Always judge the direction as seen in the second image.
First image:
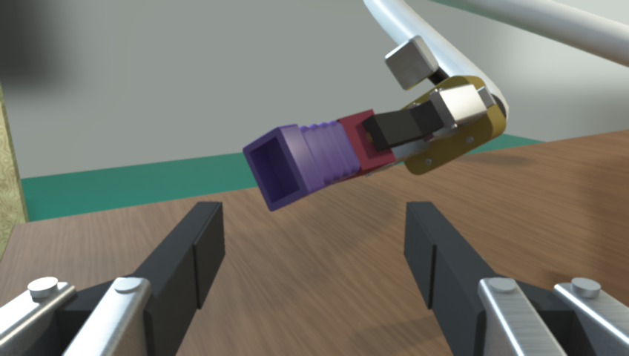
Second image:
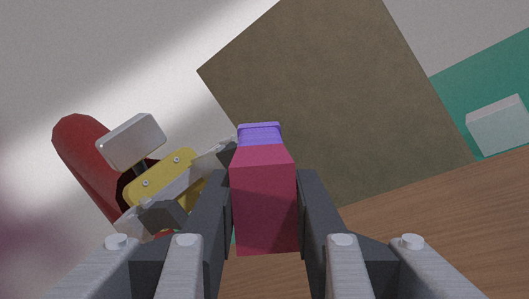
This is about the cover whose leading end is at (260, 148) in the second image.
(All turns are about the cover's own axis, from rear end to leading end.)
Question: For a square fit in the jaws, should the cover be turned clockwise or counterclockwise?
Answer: clockwise
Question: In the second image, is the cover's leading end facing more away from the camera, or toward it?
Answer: away
